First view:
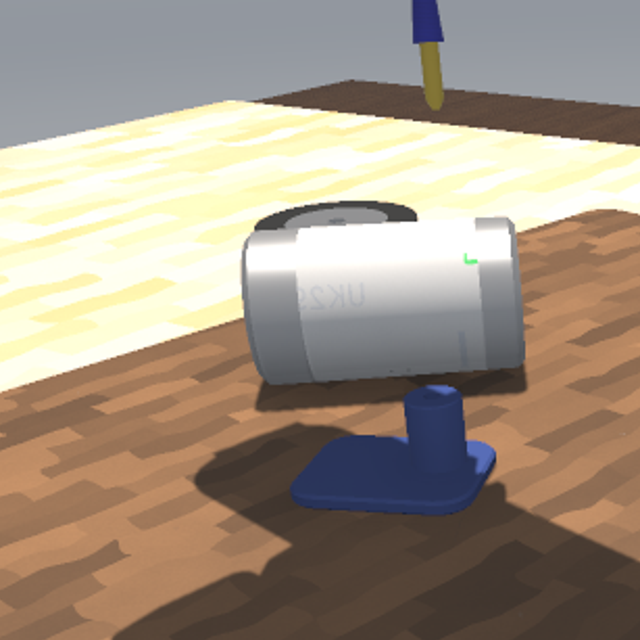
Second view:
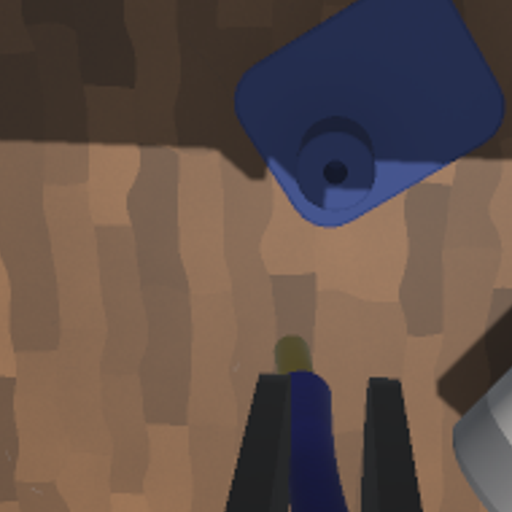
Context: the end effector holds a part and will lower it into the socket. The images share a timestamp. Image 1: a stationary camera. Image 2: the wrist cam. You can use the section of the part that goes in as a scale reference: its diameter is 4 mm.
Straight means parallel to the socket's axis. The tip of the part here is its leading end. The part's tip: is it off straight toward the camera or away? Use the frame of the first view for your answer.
Toward, by 9°.
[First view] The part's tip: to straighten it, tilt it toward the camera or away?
Away, by 9°.
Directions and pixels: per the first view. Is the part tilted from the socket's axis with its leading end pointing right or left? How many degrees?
1° right
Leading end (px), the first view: (436, 109)
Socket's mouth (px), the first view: (432, 396)
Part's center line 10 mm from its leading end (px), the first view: (430, 59)
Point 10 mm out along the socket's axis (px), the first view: (427, 356)
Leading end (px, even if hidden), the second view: (289, 341)
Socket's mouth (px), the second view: (335, 172)
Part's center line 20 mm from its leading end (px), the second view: (305, 432)
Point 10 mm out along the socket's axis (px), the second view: (334, 185)
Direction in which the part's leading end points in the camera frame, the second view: [-0.13, -0.38, 0.92]
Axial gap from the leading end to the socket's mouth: 65.1 mm
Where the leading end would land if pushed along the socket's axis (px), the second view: (308, 205)
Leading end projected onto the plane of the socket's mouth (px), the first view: (463, 393)
